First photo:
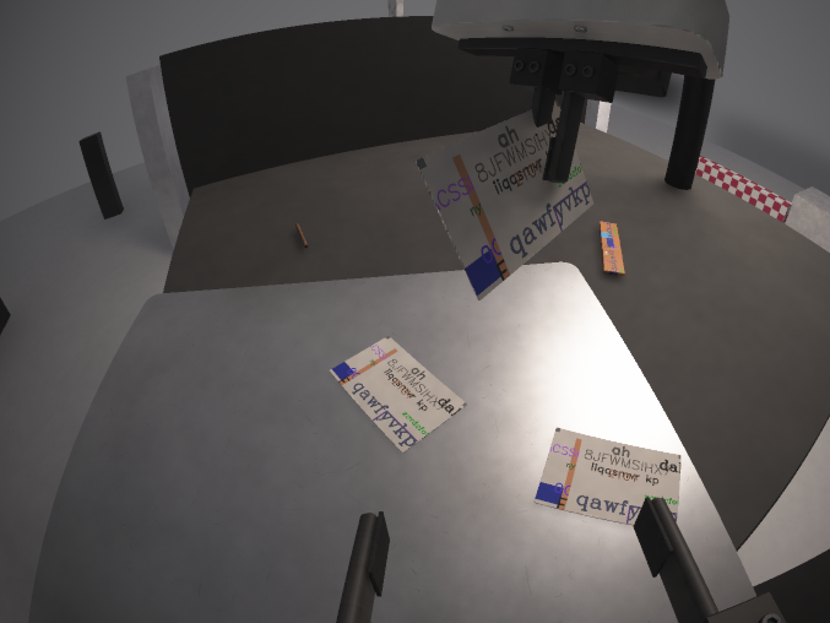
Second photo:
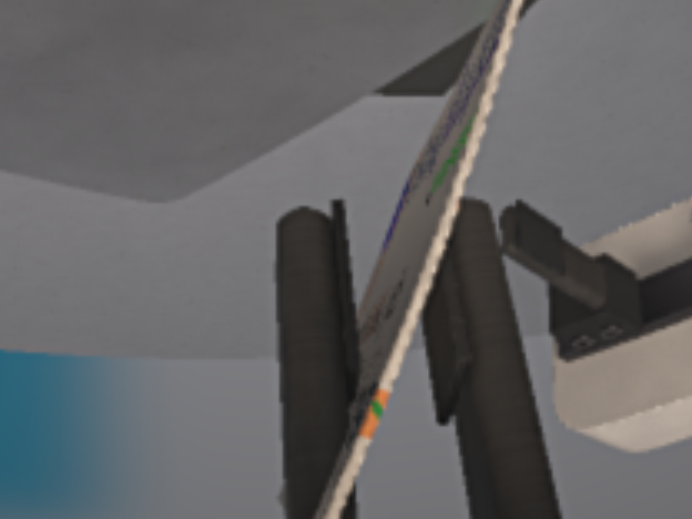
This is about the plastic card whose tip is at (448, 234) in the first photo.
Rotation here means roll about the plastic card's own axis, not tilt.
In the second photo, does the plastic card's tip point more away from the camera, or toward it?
Away
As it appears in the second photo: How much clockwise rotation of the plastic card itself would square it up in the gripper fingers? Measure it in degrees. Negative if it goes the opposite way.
-23
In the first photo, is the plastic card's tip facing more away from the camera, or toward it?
Toward
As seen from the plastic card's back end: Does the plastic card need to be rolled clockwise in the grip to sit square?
No
